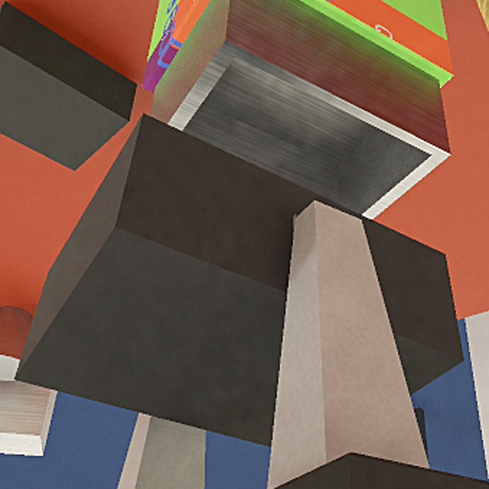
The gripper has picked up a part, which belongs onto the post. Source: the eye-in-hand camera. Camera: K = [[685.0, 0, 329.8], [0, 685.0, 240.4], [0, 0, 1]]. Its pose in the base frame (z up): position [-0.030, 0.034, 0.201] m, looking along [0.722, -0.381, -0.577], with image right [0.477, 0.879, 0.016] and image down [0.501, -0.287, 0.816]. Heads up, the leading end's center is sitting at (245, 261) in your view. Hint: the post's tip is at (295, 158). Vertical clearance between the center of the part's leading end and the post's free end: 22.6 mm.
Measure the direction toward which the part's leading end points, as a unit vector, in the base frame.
[0.09, -0.05, -0.99]
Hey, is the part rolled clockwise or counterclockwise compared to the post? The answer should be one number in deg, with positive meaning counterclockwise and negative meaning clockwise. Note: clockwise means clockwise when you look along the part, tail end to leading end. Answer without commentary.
0.0
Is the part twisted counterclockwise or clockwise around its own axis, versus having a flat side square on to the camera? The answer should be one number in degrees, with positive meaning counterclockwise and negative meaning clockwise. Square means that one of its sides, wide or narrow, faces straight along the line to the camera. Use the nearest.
-26.5
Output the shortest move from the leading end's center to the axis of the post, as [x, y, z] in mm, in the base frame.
[4.0, 6.7, 0.0]
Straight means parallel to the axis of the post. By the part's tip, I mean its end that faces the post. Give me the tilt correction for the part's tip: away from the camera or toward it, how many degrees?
Toward the camera, 5.9°
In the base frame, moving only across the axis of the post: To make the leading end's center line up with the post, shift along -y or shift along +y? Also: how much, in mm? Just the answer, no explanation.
+y, 6.7 mm
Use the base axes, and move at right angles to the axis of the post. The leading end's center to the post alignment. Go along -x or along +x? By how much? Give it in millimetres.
+x, 4.0 mm
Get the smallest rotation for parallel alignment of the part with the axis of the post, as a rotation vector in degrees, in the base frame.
[3, 5, 0]
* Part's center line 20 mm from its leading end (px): (237, 369)
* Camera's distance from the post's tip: 12.6 cm
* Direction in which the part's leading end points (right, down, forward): [-0.02, -0.75, 0.66]
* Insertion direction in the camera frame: [-0.02, -0.82, 0.58]
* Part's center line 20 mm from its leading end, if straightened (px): (238, 376)
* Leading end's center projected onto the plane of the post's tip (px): (252, 157)
